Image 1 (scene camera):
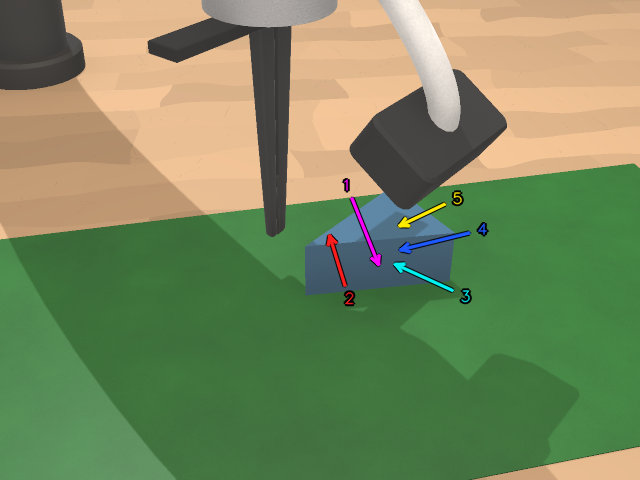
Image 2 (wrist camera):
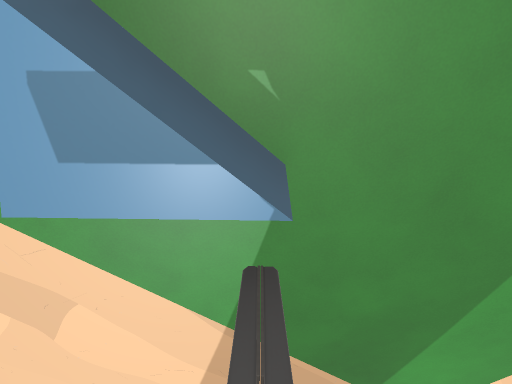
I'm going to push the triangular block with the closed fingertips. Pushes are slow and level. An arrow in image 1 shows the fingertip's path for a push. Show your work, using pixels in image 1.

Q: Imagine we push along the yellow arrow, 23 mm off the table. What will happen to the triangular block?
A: Center of mass: (383, 244)
Path: (444, 204) to (399, 225)
The line of the push goes through the center of mass.
That leaves almost no lever to turn it.
Answer: It slides along with almost no turn.
